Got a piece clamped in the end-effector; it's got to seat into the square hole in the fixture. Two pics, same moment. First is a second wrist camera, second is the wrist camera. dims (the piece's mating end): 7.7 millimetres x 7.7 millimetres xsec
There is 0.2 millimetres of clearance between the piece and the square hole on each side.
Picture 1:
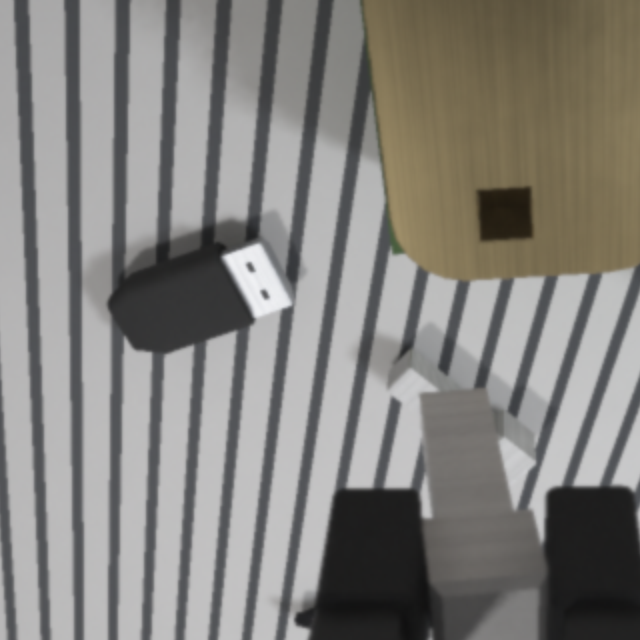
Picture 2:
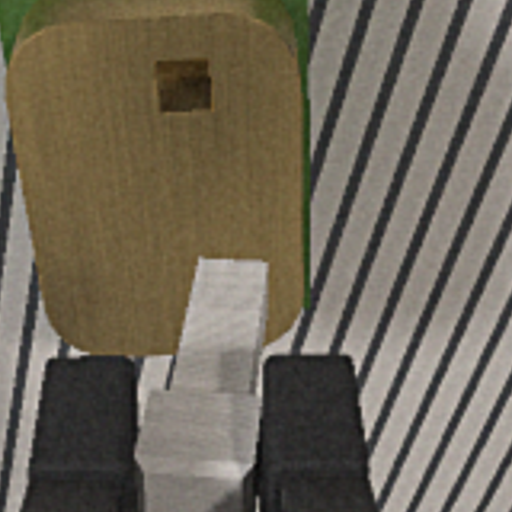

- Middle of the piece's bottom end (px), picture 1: (453, 417)
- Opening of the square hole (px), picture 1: (504, 215)
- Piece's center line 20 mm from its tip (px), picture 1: (472, 523)
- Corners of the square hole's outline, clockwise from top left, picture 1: (476, 191), (530, 187), (532, 238), (480, 241)
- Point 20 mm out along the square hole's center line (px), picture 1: (506, 277)
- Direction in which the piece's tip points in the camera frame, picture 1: [-0.12, -0.65, 0.75]
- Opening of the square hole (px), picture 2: (183, 86)
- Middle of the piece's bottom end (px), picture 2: (233, 287)
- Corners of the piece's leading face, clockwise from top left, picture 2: (199, 256), (268, 260), (266, 316), (200, 312)
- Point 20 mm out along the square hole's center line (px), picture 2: (181, 151)
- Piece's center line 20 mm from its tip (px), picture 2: (213, 399)
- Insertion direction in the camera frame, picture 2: [0.00, -0.66, 0.75]
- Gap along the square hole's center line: 53.6 mm
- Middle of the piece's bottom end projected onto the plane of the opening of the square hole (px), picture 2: (227, 83)
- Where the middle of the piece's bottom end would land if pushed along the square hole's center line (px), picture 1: (462, 218)
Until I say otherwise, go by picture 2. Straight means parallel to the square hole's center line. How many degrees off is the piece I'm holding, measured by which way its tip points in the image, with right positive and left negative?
7°
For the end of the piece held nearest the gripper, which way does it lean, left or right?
left
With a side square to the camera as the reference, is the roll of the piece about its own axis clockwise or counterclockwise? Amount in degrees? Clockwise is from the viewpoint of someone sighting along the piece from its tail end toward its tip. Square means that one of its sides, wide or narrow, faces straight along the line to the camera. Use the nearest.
8° counterclockwise
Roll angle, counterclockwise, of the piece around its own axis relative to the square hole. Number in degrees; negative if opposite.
-3
